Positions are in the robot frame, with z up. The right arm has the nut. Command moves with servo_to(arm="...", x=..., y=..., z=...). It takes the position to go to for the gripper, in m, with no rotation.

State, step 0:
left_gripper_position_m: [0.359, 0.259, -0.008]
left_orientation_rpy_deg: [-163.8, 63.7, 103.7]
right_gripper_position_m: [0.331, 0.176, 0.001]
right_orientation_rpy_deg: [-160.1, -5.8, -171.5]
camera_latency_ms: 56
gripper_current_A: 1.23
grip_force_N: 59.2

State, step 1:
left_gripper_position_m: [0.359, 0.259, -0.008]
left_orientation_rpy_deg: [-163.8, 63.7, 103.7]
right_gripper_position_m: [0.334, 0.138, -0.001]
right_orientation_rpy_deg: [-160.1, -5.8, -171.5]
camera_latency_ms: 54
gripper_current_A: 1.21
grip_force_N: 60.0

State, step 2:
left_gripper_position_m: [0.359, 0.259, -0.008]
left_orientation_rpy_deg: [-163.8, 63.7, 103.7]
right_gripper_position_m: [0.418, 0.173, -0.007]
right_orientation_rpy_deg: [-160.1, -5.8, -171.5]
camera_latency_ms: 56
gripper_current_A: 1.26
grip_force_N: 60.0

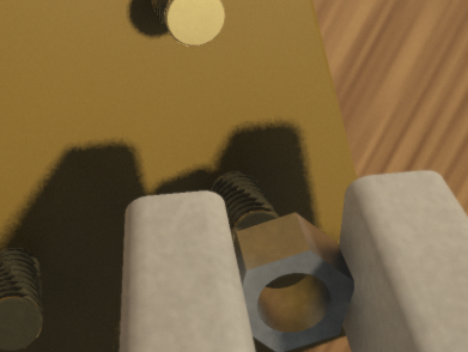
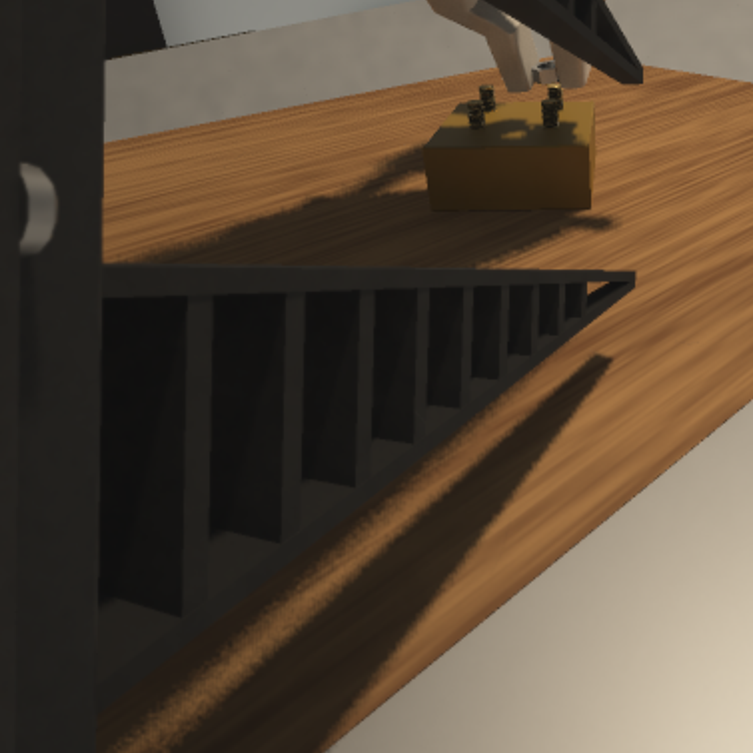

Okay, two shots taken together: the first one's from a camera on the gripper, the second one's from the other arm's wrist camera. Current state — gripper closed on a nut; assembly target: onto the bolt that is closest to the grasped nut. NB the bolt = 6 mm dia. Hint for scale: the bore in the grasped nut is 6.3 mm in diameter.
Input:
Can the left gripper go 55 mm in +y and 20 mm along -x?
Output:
servo_to(arm="left", x=0.339, y=0.314, z=-0.008)
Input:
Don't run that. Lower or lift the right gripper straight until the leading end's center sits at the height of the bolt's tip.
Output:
servo_to(arm="right", x=0.418, y=0.173, z=-0.014)
